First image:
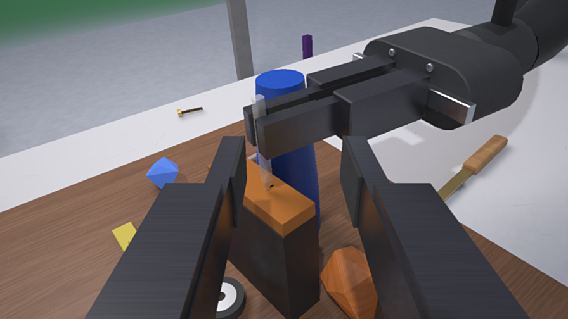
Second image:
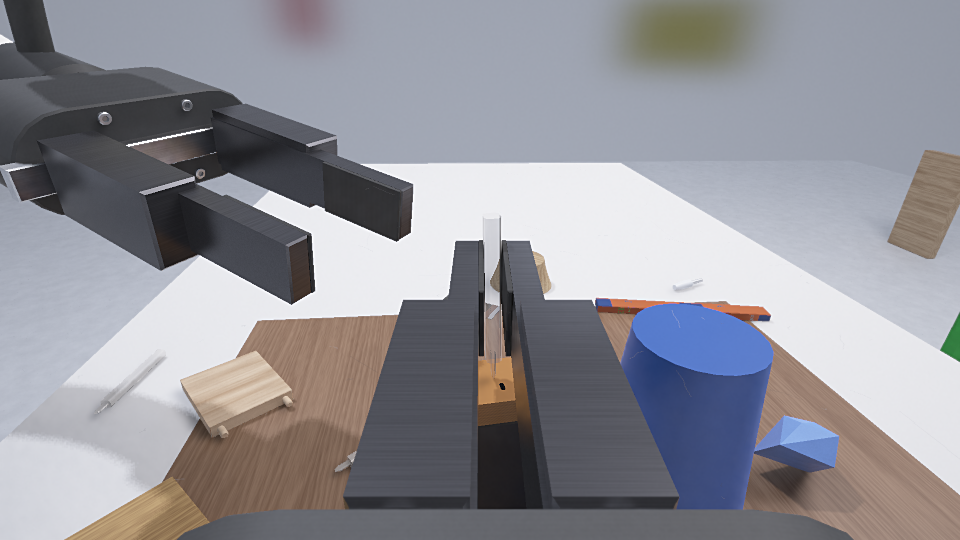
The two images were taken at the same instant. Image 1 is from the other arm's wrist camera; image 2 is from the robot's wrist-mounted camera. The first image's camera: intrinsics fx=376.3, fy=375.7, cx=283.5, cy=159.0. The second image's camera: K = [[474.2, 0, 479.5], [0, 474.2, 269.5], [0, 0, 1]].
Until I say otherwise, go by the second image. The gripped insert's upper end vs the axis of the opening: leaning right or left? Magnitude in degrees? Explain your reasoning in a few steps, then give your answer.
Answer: Tip at (493, 377)
50 mm back along its center line: (492, 262)
If it were straight, that would be at (497, 262)
The difference has a component of 5.4 px left
At about 2.82 px/mm, that's 5.4 / 2.82 = 1.9 mm
Its upper end leans asin(1.9 / 50) = 2° that way, so its tip points right
So: Left, 2 degrees
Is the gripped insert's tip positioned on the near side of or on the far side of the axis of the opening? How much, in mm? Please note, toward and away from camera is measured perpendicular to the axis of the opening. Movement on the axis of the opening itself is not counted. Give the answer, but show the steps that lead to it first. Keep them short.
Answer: The second image: tip at (493, 377), opening at (502, 386)
The first image: tip at (267, 190), opening at (271, 186)
Let g be the gap along the axis, d the offset away from the second image's camera, and s the offset to the right in the second image
s ≈ -3.7 mm
In the second image it looks 3.3 mm out along the axis: 0.78 g + 0.63 d + 0.01 s = 3.3
In the first image it looks -2.6 mm across the axis (right is positive): -0.94 d - 0.34 s = -2.6
Solving: g = 1.0 mm, d = 4.1 mm
So: Far side, 4.1 mm
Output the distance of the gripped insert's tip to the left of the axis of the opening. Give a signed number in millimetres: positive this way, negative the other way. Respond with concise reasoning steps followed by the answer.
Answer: Tip at (493, 377), opening at (502, 386)
Gap along the axis ≈ 1.0 mm
Pushed straight in, it lands at (493, 379)
Its miss has a component of 9.5 px left
Scale that way ≈ 2.53 px/mm
Offset = 9.5 / 2.53 = 3.8 mm
So: 3.8
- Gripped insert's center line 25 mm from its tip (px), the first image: (264, 159)
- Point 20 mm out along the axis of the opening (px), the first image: (268, 161)
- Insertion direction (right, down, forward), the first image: [0.07, 0.82, 0.57]
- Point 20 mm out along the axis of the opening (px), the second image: (504, 343)
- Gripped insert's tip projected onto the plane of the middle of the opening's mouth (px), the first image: (268, 191)
